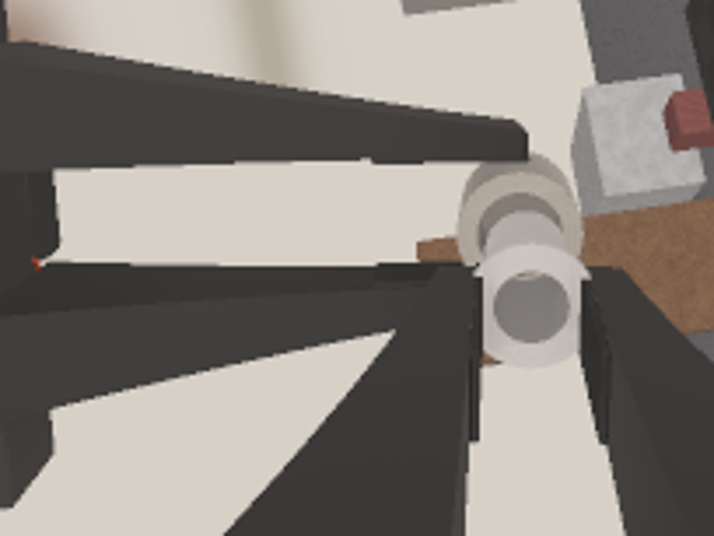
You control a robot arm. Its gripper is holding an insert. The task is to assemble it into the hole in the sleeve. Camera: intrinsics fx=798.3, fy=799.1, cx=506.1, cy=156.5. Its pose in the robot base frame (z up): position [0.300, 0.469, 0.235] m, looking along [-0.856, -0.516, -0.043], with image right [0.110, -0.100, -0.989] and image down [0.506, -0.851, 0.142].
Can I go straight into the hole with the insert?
Yes. It's lined up and straight, so push it straight in.

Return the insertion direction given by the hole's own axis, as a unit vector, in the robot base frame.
[-0.94, -0.33, -0.06]

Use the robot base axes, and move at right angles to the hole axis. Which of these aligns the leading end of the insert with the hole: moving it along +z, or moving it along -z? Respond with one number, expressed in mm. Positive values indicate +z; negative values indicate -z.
+1

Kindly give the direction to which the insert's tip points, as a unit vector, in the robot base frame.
[-0.94, -0.33, -0.06]

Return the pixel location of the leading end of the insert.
x=525, y=250

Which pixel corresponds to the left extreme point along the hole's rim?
x=477, y=239

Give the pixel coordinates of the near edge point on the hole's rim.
x=515, y=193

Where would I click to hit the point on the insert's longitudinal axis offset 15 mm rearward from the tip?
x=528, y=277

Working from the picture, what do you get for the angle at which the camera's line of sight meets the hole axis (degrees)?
17

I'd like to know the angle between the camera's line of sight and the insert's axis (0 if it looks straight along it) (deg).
19

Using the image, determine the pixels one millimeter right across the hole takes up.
4.9

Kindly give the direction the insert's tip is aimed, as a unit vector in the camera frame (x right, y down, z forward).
[-0.01, -0.21, 0.98]

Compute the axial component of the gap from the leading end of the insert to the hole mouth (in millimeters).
9

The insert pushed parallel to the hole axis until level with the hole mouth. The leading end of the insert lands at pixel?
x=523, y=236
